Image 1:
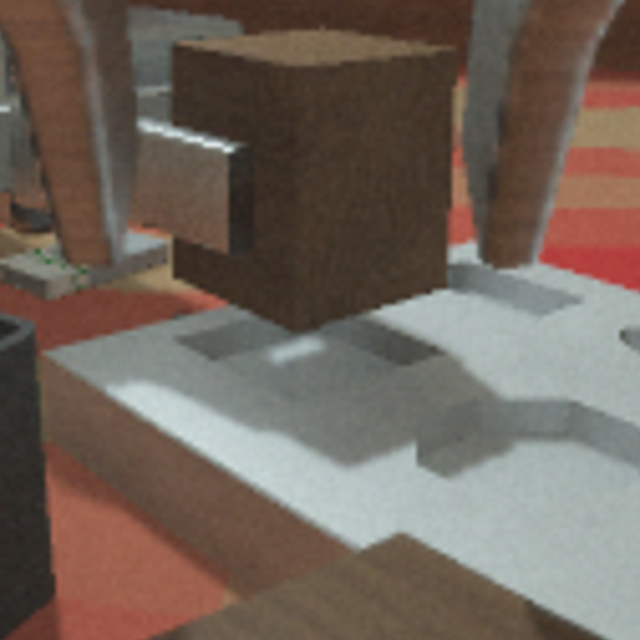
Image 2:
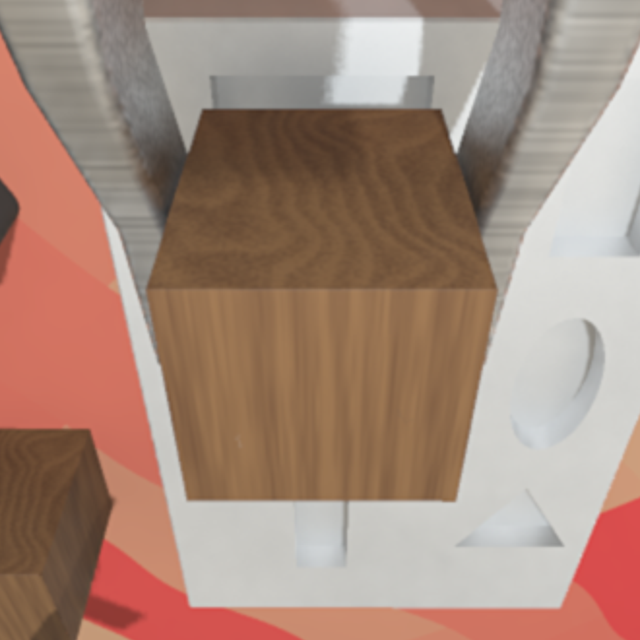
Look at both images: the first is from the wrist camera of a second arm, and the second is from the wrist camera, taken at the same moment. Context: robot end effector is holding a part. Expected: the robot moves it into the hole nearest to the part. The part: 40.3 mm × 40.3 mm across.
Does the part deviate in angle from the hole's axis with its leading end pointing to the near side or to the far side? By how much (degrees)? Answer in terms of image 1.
0°
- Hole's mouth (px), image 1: (308, 346)
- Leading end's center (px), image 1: (308, 283)
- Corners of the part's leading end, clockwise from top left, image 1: (172, 277), (319, 243), (447, 288), (294, 333)
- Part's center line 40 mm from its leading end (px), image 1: (311, 92)
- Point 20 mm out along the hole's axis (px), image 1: (309, 255)
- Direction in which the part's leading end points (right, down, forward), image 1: [-0.01, 0.98, 0.21]
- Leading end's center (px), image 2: (321, 210)
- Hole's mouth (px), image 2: (321, 175)
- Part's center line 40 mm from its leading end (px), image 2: (321, 361)
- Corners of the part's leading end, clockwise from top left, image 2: (202, 108), (441, 108), (420, 295), (222, 295)
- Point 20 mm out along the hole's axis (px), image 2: (321, 230)
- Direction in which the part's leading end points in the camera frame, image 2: [0.00, -0.62, 0.78]
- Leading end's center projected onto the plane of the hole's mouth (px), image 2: (321, 174)
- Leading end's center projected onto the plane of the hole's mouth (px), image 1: (307, 345)
